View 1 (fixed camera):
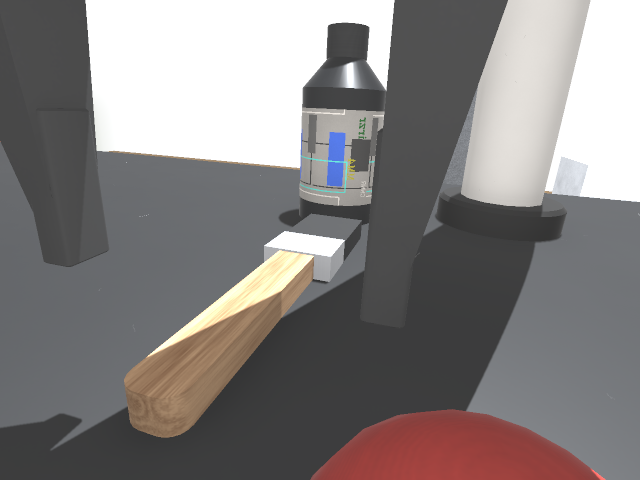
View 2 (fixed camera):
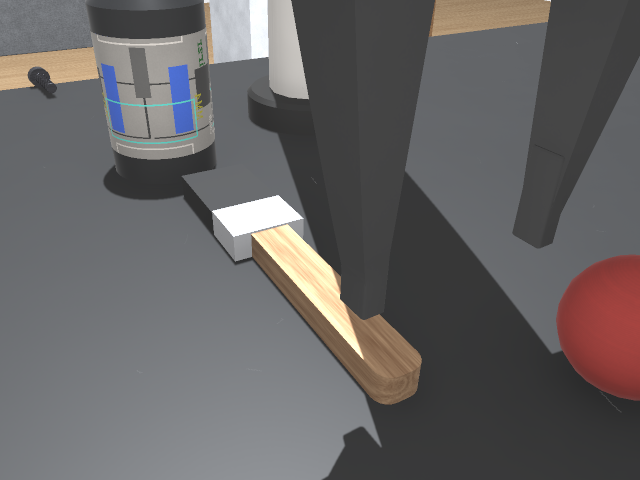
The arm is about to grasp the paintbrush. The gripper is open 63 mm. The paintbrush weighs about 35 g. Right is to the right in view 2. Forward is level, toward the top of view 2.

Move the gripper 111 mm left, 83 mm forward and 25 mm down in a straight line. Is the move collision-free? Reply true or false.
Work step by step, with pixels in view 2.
Path of the gripper's tip: (454, 269) to (166, 204)
Height above the table: 43 mm to 18 mm
Nothing is in the way.
Answer: true
